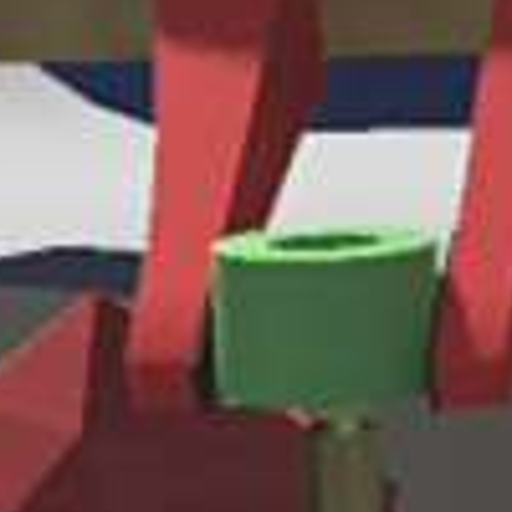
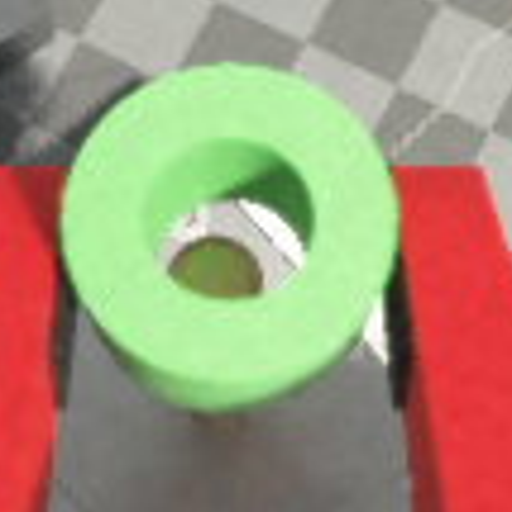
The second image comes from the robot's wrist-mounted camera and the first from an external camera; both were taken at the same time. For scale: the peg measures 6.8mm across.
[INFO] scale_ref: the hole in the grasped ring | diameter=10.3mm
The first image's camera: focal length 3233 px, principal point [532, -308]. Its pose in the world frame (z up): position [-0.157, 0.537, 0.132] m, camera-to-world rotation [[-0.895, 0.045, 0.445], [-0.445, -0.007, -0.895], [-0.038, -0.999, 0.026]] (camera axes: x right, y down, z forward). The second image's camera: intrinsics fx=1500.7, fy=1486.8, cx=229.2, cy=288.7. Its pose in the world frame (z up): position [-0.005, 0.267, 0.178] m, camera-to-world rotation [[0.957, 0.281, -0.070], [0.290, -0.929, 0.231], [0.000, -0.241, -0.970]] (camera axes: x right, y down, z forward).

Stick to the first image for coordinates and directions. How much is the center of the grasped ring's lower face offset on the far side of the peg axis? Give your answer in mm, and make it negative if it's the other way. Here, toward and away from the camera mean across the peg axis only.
0.4
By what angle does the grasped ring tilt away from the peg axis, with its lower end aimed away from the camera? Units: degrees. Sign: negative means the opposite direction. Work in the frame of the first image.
0
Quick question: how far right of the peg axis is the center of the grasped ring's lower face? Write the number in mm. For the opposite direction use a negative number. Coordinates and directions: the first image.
-1.0
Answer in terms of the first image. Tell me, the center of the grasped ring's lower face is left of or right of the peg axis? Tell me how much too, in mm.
Left, 1.0 mm
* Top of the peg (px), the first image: [341, 414]
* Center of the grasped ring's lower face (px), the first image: [329, 388]
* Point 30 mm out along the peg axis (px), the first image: [329, 70]
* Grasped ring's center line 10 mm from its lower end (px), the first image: [325, 273]
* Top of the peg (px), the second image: [214, 278]
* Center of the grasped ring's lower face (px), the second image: [229, 272]
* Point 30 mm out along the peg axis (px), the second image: [208, 129]
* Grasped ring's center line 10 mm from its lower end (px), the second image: [229, 231]
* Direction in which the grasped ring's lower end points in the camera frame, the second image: [0.00, 0.24, 0.97]
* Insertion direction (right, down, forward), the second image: [0.00, 0.24, 0.97]
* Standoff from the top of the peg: 2.3 mm
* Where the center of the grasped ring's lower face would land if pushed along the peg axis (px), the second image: [229, 280]
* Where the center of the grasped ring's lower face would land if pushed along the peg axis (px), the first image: [330, 414]
